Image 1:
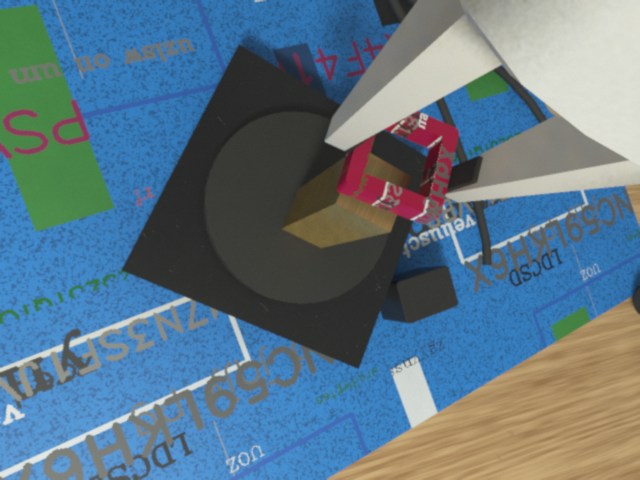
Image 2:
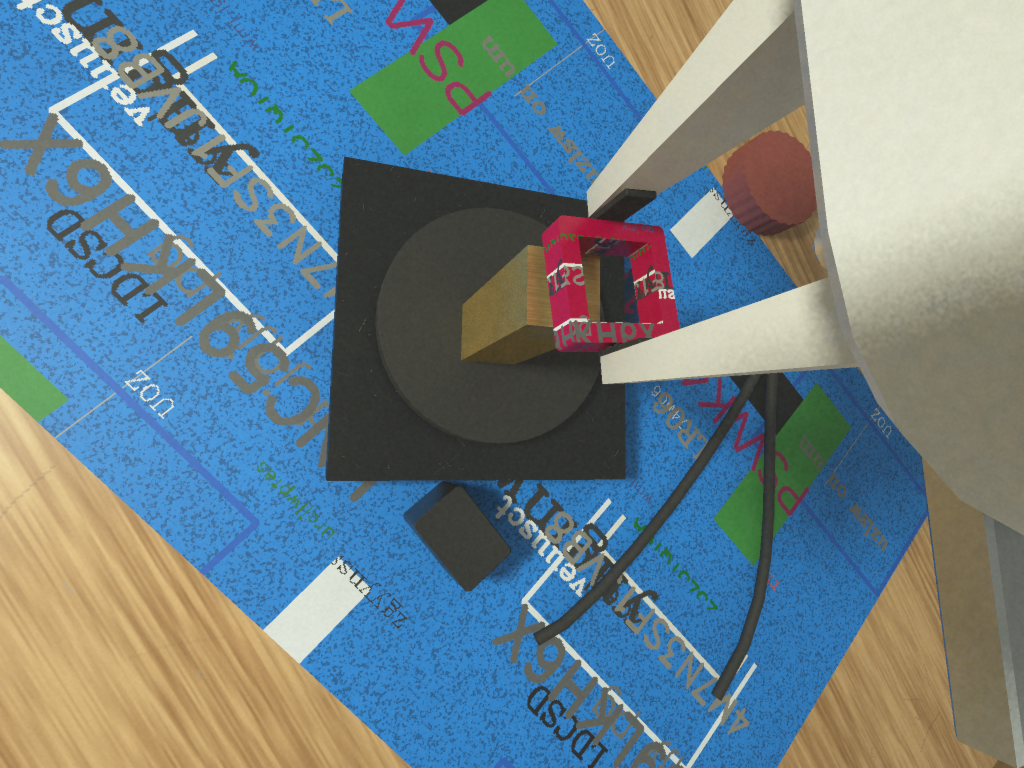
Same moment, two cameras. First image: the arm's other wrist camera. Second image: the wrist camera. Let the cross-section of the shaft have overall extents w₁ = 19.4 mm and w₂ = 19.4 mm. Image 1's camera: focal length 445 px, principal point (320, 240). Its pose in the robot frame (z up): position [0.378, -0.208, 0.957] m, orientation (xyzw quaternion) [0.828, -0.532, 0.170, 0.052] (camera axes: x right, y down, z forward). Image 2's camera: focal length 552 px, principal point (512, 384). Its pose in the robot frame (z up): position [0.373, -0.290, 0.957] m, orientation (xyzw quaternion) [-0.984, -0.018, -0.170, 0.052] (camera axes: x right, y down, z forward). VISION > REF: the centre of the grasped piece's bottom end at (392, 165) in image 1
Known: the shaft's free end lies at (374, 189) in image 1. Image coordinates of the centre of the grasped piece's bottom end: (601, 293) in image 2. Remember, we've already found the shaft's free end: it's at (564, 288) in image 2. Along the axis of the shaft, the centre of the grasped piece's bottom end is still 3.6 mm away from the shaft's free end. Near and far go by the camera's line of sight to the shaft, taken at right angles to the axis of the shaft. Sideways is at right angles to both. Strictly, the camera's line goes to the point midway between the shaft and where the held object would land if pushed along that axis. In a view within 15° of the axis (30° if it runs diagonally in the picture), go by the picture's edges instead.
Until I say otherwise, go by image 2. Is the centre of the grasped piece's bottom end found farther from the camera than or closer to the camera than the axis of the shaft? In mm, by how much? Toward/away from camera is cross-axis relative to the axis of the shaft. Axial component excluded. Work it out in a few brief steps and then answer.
Image 2: leading end at (601, 293), shaft at (564, 288)
Image 1: leading end at (392, 165), shaft at (374, 189)
Let g be the gap along the axis, d the offset away from image 2's camera, and s the offset downward in image 2
s ≈ 5.3 mm
In image 2 it looks 7.1 mm out along the axis: 0.49 g + 0.87 d - 0.03 s = 7.1
In image 1 it looks -4.5 mm across the axis (down is positive): -0.96 d + 0.29 s = -4.5
Solving: g = 3.6 mm, d = 6.3 mm
So: Farther, 6.3 mm
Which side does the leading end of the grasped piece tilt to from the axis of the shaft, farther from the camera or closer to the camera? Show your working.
If it were straight, the grasped piece would be seen about 32° from end-on
It's seen about 39° from end-on
Its rear end leans 39 - 32 = 7° farther from the camera, so its leading end points closer to the camera
So: Closer
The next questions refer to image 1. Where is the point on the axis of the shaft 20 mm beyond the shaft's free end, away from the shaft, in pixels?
(409, 174)
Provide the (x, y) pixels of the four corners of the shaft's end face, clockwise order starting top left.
(359, 146), (411, 176), (390, 232), (335, 203)
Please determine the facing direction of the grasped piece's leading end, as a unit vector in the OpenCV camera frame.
[-0.27, 0.20, 0.94]
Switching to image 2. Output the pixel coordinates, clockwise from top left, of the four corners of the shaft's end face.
(527, 244), (600, 255), (600, 331), (526, 324)
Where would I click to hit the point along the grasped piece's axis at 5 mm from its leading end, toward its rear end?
(613, 285)
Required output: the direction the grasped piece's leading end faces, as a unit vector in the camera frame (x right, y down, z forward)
[-0.40, 0.20, 0.90]
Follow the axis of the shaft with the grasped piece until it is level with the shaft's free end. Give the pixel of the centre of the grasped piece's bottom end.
(594, 296)
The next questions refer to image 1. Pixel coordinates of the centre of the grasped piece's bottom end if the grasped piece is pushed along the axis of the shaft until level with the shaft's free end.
(387, 168)
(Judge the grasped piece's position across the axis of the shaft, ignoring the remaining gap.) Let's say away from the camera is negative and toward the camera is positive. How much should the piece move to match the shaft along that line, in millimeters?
+7.0 mm
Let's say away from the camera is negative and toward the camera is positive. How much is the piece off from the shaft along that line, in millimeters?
-7.0 mm
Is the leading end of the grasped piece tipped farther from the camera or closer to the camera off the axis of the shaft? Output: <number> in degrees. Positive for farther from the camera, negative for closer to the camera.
+1
